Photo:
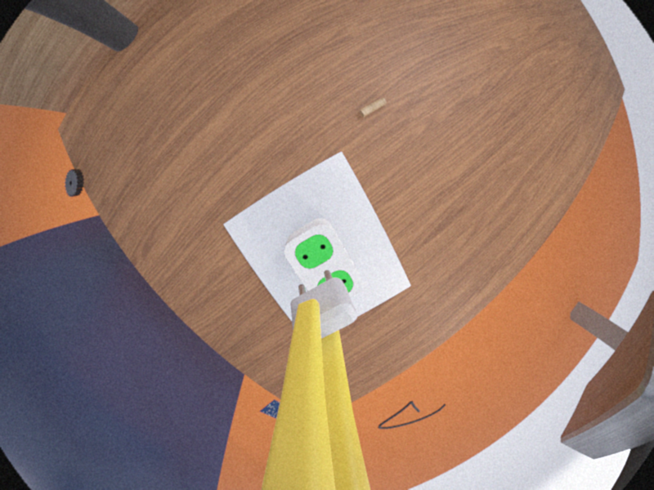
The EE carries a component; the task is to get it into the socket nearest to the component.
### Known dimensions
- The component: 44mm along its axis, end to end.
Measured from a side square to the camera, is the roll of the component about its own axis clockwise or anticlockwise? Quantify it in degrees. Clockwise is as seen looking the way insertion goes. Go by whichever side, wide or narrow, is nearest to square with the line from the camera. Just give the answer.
19° anticlockwise
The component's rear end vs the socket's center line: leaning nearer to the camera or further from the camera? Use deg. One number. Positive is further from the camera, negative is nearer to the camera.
12
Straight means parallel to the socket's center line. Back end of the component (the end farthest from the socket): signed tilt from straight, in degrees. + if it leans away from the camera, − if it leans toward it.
12°
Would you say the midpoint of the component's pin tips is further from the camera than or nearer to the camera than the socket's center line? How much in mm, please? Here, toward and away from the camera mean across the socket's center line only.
2.7 mm nearer
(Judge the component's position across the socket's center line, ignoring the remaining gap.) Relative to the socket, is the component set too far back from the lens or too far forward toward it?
Too far forward toward the lens, 2.7 mm.
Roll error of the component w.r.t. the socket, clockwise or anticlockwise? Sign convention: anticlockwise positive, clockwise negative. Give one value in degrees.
0
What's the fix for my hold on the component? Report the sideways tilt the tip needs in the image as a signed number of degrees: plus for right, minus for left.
6°
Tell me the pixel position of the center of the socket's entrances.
(314, 252)
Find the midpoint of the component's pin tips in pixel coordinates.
(314, 279)
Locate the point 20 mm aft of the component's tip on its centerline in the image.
(318, 298)
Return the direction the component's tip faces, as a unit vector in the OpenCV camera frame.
[-0.18, -0.44, 0.88]
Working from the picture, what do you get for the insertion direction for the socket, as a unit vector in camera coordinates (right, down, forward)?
[-0.08, -0.26, 0.96]
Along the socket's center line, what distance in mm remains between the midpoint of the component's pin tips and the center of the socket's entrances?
Hard to tell at this size: about 60 to 83 mm. A closer look would settle it.
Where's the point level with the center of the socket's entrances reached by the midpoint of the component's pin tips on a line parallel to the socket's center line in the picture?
(312, 249)
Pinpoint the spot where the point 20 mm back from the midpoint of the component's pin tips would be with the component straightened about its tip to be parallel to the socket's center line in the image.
(314, 293)
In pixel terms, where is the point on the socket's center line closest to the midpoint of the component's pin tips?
(316, 283)
